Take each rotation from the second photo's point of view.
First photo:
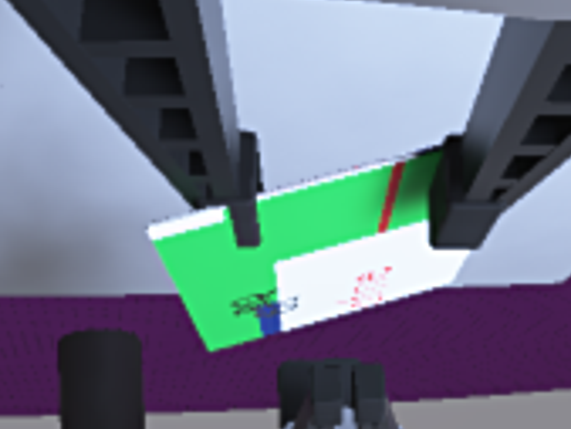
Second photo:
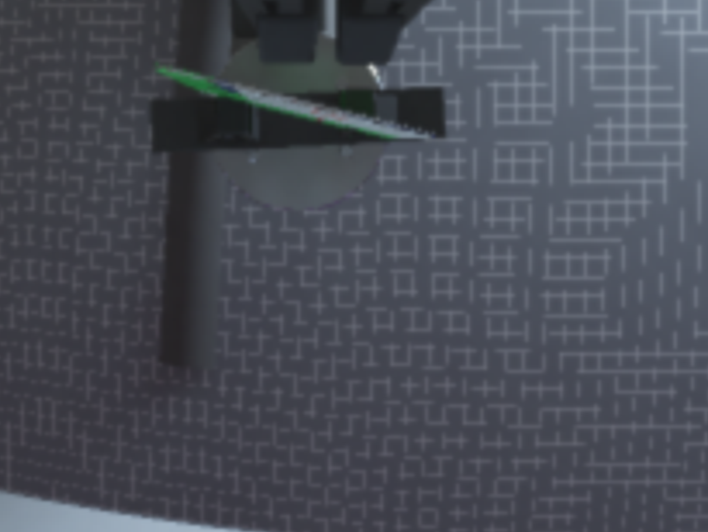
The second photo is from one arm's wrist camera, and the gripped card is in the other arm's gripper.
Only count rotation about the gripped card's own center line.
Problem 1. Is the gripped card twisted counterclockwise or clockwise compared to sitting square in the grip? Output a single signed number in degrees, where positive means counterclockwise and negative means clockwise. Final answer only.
-17
